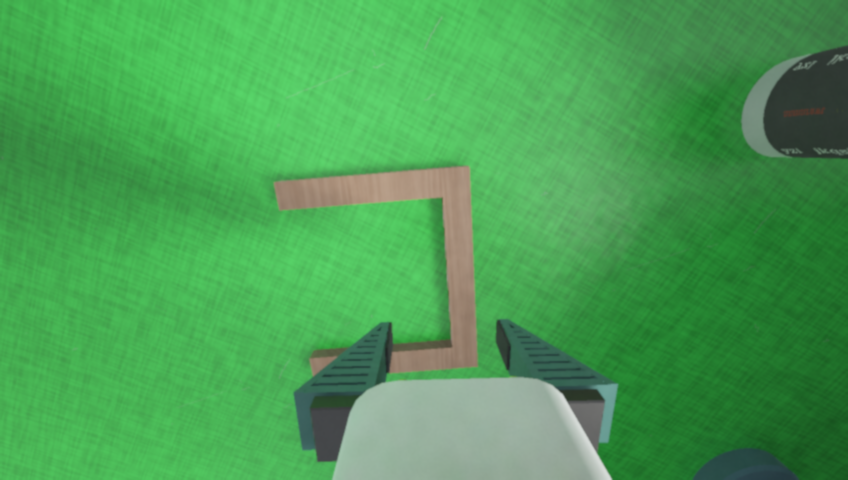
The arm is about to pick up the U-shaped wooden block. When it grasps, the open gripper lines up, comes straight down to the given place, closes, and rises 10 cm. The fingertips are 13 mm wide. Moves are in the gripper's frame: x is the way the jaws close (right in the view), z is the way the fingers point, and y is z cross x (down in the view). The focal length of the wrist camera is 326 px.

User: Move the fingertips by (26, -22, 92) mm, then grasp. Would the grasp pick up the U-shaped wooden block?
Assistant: Yes.

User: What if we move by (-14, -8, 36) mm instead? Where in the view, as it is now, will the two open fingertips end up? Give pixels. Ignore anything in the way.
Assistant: (373, 288) and (459, 286)

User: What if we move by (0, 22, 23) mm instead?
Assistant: (397, 345) and (485, 342)

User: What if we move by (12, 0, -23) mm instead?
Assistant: (416, 361) and (535, 358)

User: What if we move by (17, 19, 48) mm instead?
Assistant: (425, 317) and (503, 315)
